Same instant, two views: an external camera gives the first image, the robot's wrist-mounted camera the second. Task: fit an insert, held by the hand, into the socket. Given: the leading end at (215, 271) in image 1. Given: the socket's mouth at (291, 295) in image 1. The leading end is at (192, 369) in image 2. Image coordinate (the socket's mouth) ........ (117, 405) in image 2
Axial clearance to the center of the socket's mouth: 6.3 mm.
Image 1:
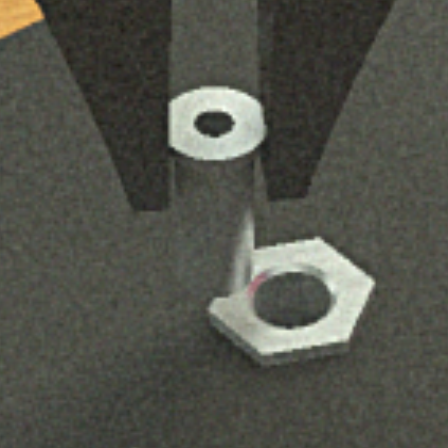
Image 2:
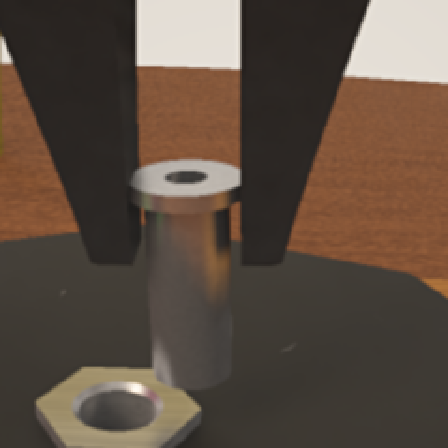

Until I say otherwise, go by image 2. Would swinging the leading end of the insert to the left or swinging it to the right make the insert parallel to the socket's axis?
left

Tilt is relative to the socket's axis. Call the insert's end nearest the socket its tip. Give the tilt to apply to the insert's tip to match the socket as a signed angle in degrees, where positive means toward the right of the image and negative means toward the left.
-4°

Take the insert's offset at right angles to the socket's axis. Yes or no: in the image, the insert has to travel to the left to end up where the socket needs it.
Yes

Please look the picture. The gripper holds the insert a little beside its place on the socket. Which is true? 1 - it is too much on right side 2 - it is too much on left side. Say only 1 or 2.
1

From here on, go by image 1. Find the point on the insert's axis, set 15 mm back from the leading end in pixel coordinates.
(214, 185)

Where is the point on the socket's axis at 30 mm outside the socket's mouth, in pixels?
(279, 126)

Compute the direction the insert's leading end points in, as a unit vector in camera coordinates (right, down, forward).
[-0.03, 0.74, 0.67]

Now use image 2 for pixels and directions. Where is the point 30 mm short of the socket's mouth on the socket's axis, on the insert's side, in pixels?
(116, 188)

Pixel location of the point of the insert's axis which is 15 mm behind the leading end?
(188, 261)

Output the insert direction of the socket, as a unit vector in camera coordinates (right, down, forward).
[-0.06, 0.92, 0.38]

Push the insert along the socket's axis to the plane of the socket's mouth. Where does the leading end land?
(190, 410)

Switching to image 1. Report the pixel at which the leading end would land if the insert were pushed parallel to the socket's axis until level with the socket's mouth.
(218, 305)

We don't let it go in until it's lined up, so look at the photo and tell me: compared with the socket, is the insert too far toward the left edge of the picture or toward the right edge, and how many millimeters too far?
Toward the left edge, 9.7 mm

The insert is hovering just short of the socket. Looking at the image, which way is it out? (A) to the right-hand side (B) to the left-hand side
B
